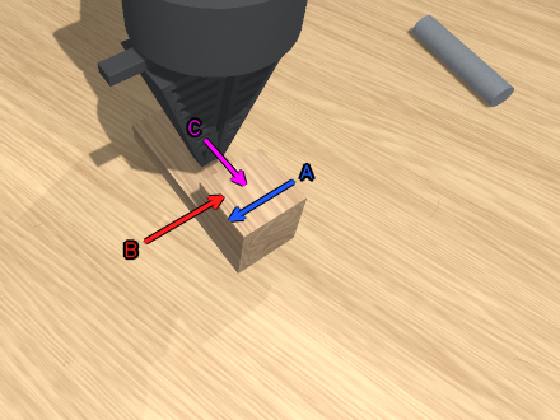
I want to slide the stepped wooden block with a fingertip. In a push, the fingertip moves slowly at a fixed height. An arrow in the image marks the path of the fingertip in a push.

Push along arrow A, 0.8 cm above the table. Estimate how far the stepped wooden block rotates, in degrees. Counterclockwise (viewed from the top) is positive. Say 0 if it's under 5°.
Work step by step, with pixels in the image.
The push goes from [292, 182] to [231, 218].
In the image, it goes mostly left.
The center of mass is at [223, 187]. Projected to the push's height, it's at [222, 194].
The push's line passes below the center of mass.
Pushing left, below the center of mass, turns it clockwise.
Answer: -33
